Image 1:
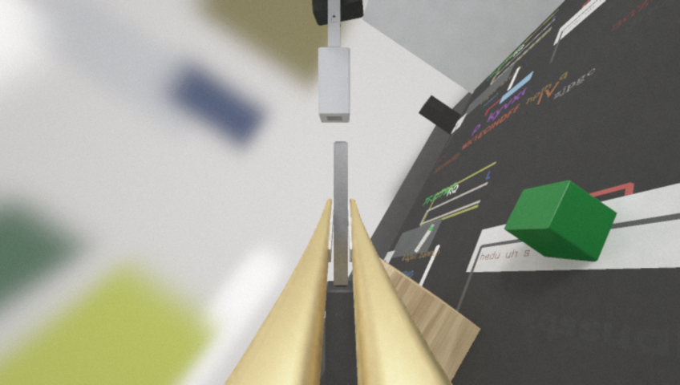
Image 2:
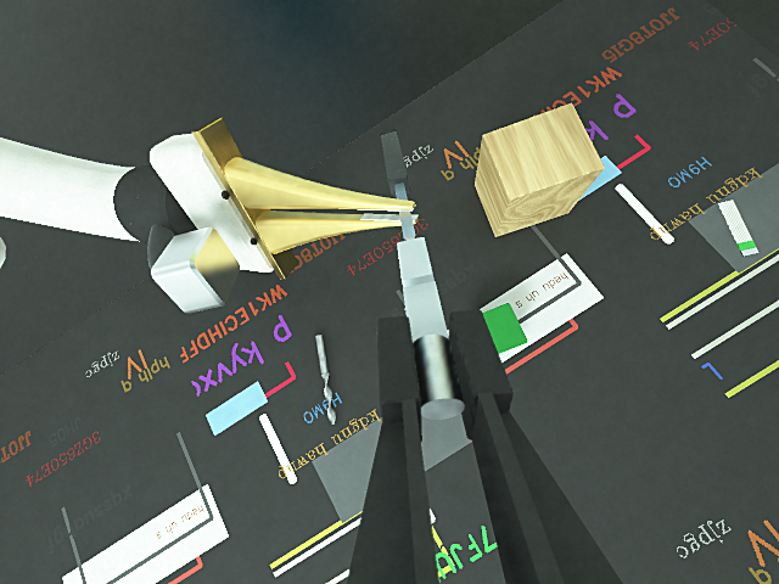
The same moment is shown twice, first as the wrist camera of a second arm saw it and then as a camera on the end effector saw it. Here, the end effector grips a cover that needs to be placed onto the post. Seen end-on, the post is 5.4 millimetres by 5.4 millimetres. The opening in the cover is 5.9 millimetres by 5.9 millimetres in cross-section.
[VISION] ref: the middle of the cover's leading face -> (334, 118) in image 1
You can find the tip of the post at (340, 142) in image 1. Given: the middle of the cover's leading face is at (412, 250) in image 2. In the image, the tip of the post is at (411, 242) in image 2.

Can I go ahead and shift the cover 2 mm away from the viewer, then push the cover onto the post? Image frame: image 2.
Yes. It's already straight, so go ahead.
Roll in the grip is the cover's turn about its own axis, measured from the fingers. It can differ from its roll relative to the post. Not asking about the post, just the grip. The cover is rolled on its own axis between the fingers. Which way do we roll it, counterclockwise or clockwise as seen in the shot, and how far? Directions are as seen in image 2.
Clockwise, 9°
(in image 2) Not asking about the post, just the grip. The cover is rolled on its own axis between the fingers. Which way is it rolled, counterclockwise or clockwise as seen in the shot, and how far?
Counterclockwise, 9°
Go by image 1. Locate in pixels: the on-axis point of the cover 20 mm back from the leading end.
(334, 67)
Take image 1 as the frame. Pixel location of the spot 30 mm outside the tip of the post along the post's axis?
(340, 65)
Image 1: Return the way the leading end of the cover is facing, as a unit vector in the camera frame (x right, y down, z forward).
[0.00, 1.00, 0.00]
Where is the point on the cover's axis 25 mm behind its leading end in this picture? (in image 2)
(420, 289)
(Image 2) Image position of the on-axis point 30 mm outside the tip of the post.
(420, 287)
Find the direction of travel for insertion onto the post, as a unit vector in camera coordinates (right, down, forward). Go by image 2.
[-0.06, -0.68, 0.73]
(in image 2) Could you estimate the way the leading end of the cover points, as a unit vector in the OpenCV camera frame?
[-0.05, -0.68, 0.73]
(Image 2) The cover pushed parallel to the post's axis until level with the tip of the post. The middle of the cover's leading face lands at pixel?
(410, 238)
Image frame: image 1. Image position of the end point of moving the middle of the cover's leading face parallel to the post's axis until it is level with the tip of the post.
(334, 142)
